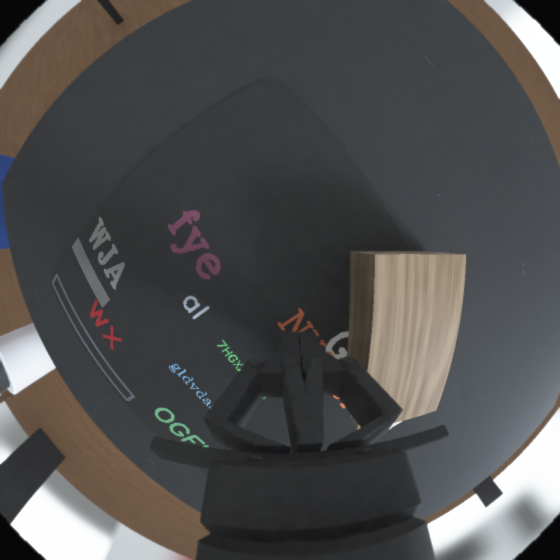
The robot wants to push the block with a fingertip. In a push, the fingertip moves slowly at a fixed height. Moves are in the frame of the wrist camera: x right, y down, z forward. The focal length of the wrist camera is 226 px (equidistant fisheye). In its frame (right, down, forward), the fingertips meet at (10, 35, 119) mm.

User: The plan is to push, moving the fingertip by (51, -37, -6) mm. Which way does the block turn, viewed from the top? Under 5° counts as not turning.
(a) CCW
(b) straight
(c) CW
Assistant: c
